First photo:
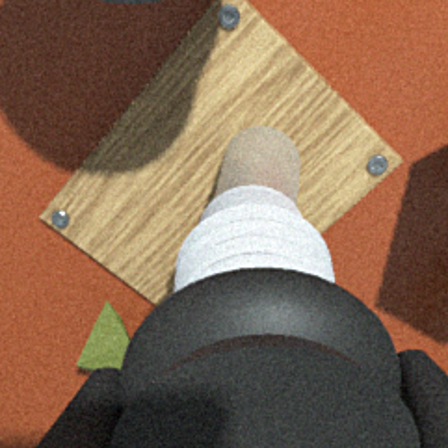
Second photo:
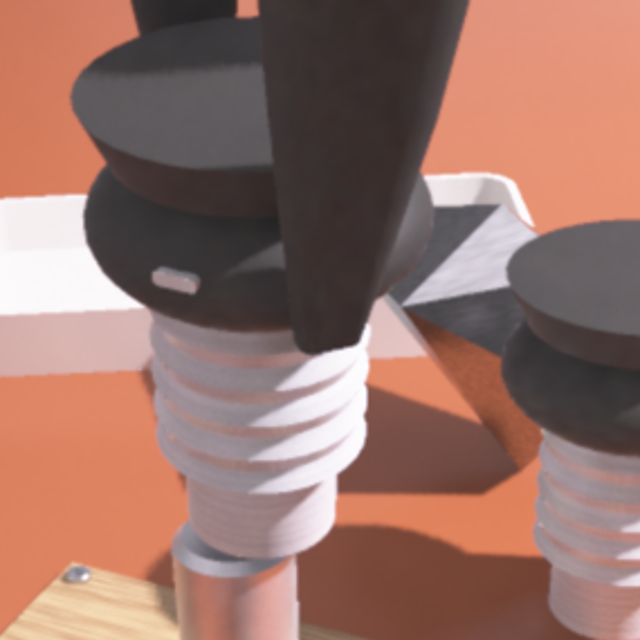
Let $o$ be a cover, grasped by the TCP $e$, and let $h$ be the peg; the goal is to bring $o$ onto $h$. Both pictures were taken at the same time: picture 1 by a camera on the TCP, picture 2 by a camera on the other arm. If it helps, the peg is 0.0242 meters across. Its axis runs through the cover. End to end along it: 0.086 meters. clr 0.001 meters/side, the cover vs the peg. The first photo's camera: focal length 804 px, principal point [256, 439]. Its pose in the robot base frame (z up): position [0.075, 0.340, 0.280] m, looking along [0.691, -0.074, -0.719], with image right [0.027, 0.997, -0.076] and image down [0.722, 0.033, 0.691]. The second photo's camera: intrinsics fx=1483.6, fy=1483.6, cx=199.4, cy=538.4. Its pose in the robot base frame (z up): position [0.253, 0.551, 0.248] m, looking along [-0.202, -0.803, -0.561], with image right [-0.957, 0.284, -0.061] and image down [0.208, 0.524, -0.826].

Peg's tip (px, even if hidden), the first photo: [248, 245]
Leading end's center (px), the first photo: [251, 234]
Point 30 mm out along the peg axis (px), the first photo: [238, 308]
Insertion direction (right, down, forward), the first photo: [0.08, -0.69, 0.72]
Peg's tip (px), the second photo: [232, 532]
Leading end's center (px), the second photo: [261, 511]
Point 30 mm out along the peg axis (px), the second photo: [224, 397]
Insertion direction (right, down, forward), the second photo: [0.06, 0.83, 0.56]
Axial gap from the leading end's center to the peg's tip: 4.3 mm
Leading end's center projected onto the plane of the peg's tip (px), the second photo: [262, 529]
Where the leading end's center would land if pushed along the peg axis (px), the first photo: [252, 226]
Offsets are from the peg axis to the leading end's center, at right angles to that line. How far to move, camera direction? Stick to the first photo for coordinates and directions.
5.7 mm away from the camera.
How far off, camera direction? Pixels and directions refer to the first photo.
5.7 mm too close to the camera.
